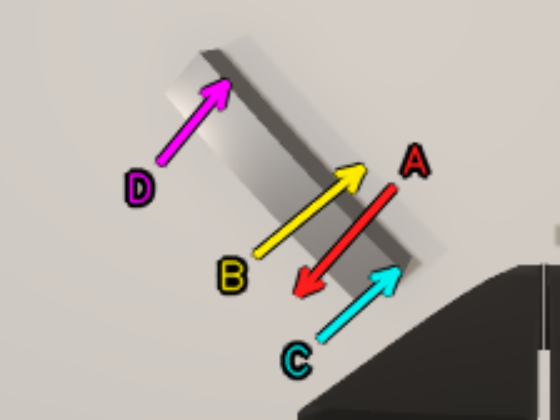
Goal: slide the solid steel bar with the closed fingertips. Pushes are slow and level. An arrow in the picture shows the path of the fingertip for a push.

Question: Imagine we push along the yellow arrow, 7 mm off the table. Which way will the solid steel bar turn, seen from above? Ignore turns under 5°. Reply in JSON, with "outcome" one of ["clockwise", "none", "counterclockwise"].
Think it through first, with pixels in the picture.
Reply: The push goes from (257, 254) to (360, 169).
In the picture, it goes mostly right.
The center of mass is at (286, 177).
The push's line passes below the center of mass.
Pushing right, below the center of mass, turns it counterclockwise.
Answer: {"outcome": "counterclockwise"}
